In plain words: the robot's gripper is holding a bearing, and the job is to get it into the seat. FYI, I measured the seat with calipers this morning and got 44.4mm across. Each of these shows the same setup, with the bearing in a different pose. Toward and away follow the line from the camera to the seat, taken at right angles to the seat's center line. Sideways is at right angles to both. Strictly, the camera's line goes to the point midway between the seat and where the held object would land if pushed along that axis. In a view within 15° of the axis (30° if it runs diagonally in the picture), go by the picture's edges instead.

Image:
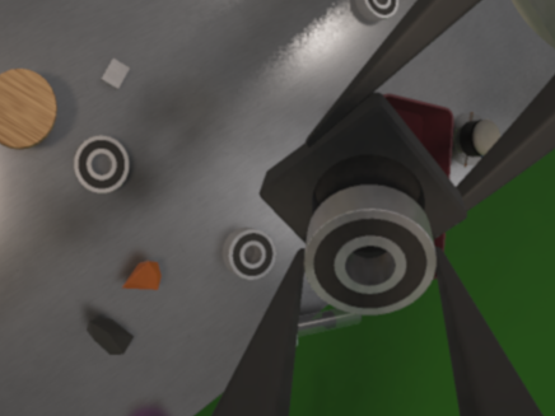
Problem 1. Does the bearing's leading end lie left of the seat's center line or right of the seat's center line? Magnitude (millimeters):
0.0 mm
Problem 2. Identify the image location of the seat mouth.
(368, 206)
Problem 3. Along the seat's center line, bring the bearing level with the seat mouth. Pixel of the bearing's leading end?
(368, 206)
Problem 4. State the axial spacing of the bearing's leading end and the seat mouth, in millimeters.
23.4 mm

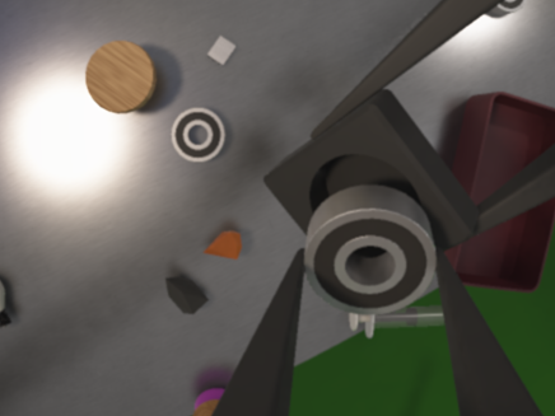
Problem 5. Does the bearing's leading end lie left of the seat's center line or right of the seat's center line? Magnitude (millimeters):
Right, 7.5 mm
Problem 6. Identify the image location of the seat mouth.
(364, 208)
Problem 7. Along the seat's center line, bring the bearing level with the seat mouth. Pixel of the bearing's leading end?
(379, 222)
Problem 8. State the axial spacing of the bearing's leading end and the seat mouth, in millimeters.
11.6 mm

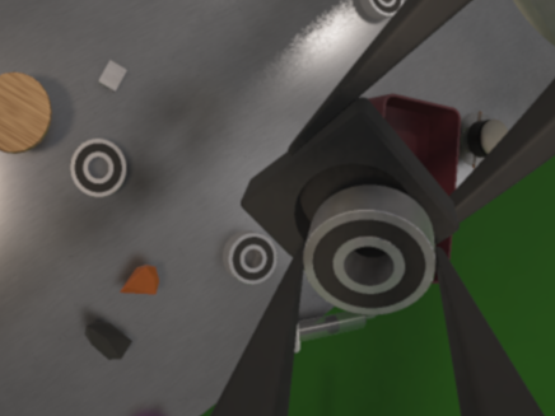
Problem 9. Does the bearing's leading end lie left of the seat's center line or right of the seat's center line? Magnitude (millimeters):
Right, 6.7 mm
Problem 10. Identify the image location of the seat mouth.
(353, 217)
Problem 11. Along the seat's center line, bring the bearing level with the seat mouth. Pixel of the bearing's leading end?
(371, 220)
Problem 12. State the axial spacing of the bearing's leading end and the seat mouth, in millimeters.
12.2 mm

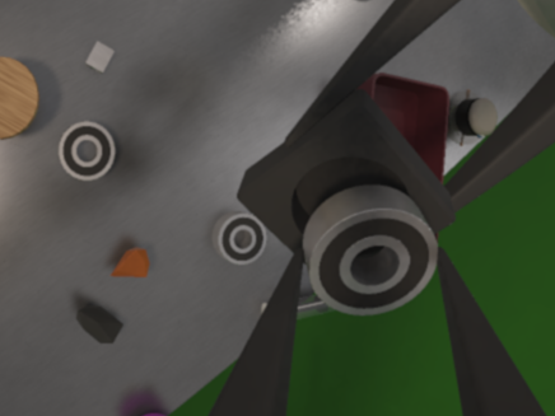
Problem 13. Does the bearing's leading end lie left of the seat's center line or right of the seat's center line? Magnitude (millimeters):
Right, 5.0 mm
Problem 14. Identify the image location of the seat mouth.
(350, 209)
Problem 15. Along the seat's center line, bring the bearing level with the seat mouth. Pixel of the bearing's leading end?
(364, 216)
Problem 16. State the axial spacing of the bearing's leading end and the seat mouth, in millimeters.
13.9 mm

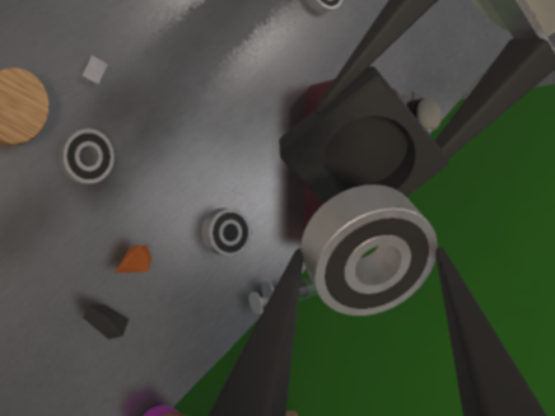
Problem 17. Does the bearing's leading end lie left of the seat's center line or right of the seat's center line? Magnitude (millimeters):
Left, 14.7 mm
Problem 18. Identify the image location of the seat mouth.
(370, 159)
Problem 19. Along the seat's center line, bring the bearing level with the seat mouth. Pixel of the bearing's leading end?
(335, 153)
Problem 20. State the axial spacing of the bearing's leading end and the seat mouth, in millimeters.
71.9 mm

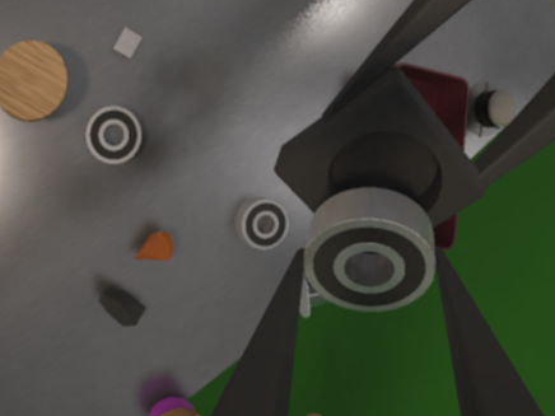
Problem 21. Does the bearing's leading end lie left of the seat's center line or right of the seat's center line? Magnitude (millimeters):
Left, 5.3 mm
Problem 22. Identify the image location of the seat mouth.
(384, 182)
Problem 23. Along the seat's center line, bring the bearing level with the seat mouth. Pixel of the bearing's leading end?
(371, 198)
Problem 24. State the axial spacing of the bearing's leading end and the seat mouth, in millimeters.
25.0 mm

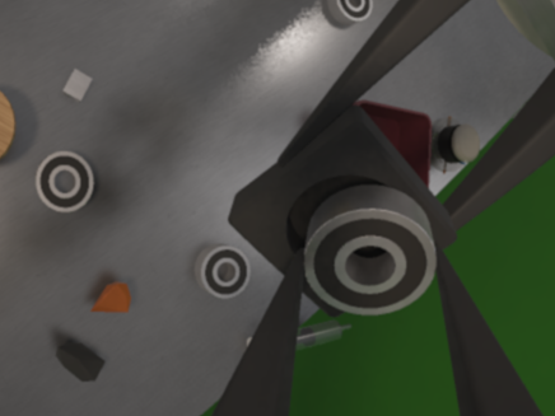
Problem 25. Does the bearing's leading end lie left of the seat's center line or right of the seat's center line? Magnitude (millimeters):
Right, 7.0 mm
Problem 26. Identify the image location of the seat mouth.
(348, 231)
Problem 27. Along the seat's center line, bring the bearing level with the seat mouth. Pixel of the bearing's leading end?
(368, 235)
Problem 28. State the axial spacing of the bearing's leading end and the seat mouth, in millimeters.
2.5 mm
